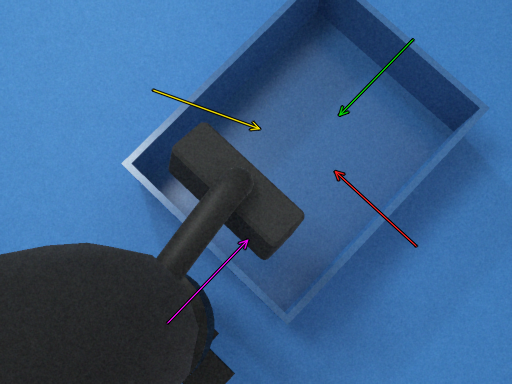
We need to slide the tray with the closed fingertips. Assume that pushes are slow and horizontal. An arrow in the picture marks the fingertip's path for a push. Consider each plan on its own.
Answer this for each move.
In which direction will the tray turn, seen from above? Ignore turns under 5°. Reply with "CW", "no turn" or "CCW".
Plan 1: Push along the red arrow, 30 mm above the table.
no turn
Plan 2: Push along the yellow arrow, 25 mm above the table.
no turn
